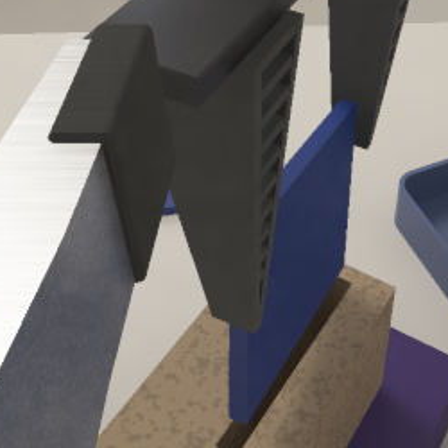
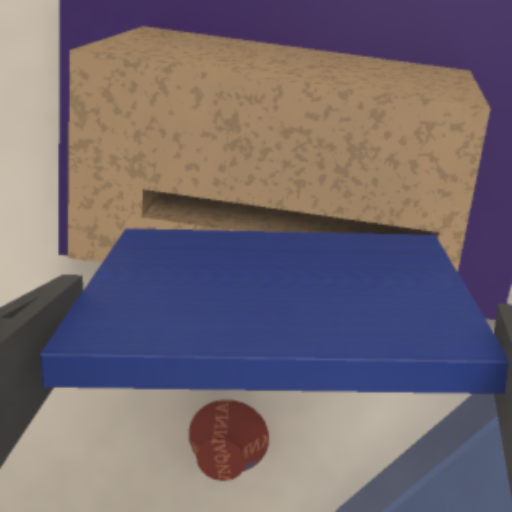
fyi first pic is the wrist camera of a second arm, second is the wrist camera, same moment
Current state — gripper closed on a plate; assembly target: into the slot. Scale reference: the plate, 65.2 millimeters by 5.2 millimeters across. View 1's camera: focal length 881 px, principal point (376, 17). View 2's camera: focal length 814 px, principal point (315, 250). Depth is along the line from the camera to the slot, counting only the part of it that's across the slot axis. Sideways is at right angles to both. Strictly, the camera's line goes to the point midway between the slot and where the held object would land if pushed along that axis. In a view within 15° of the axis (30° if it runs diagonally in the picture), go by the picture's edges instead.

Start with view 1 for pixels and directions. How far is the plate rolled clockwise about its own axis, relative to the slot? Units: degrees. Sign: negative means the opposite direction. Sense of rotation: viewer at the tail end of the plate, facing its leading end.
-5

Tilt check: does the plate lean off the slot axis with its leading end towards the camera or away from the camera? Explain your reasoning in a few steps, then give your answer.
If it were straight, the plate would be seen about 36° from end-on
It's seen about 44° from end-on
Its tail end leans 44 - 36 = 8° away from the camera, so its leading end points towards the camera
Final answer: towards

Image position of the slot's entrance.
(290, 357)

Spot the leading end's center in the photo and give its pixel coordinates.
(292, 334)

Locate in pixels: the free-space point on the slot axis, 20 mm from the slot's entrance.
(292, 313)

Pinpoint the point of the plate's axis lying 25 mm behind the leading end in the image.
(295, 268)

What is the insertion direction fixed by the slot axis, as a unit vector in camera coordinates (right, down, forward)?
[-0.08, 0.83, 0.56]

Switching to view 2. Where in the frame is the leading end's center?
(281, 243)

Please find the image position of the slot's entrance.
(288, 224)

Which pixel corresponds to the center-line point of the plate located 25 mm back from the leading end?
(280, 284)

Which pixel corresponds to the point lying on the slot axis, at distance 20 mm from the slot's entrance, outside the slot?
(275, 256)

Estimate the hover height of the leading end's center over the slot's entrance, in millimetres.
10.9

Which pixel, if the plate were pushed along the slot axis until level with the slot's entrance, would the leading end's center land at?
(288, 226)

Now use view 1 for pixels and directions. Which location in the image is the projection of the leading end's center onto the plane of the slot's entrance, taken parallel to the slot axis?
(291, 357)
